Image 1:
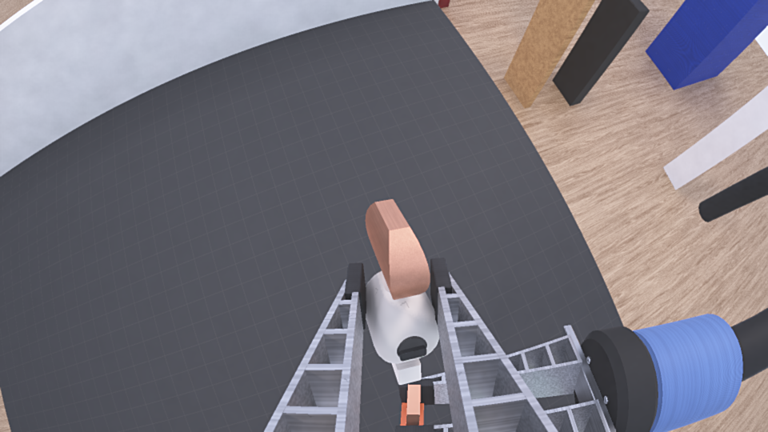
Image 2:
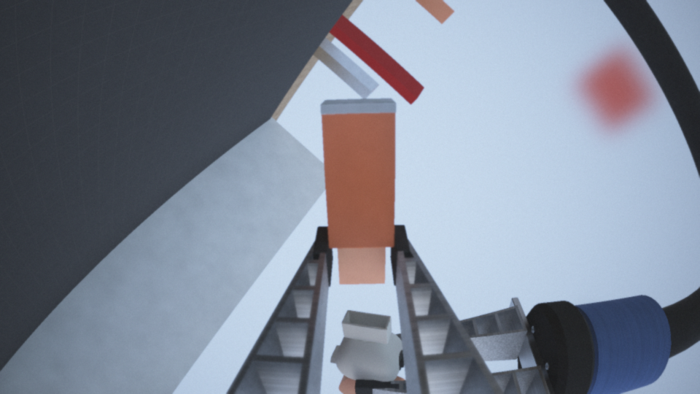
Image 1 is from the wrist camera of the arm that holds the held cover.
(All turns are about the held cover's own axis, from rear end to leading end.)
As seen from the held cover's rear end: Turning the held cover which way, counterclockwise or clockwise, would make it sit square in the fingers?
Clockwise
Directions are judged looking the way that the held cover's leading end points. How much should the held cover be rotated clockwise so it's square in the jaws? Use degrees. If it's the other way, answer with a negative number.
12.7
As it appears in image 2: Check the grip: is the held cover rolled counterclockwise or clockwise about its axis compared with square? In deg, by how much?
Clockwise, 12.7 degrees
